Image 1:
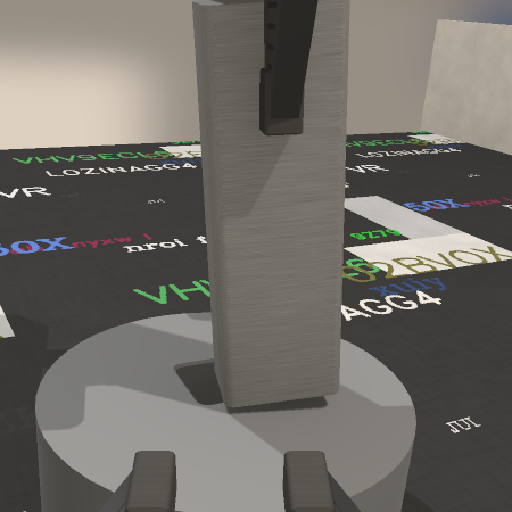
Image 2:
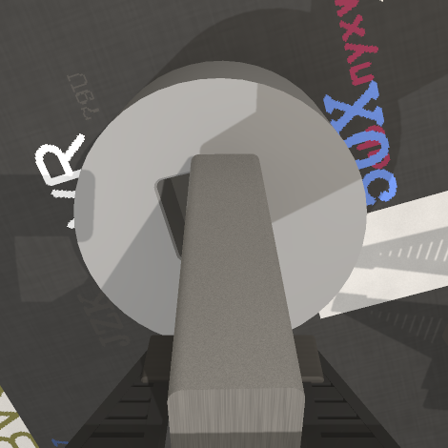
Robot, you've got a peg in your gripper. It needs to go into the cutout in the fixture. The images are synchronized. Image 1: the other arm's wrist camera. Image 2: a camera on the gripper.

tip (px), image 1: [274, 378]
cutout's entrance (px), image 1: [238, 375]
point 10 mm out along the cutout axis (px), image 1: [239, 350]
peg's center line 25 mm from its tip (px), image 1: [273, 312]
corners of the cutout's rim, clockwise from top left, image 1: [173, 366], [269, 350], [304, 385], [201, 405]
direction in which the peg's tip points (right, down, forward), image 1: [0.04, 0.90, 0.43]
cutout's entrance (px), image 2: [198, 215]
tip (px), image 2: [225, 197]
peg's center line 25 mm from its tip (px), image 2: [226, 228]
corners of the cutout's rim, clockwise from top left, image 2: [154, 182], [218, 166], [240, 247], [180, 261]
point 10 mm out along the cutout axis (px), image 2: [197, 225]
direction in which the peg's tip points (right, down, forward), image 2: [-0.03, -0.49, 0.87]
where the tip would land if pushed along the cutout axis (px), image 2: [225, 193]
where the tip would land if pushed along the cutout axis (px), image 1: [273, 391]
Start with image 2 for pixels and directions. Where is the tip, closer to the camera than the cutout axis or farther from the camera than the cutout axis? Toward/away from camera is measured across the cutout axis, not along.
closer
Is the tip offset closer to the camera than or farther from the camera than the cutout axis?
closer
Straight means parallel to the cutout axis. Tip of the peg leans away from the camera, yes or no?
No
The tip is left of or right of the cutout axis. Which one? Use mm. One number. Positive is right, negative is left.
10.5
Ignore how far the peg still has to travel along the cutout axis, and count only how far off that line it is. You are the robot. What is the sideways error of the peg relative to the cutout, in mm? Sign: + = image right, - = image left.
+10.5 mm
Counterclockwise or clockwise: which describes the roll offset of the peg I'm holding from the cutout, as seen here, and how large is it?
Clockwise, 14°.
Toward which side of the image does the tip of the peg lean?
Left
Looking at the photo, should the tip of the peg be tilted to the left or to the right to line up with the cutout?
To the right.
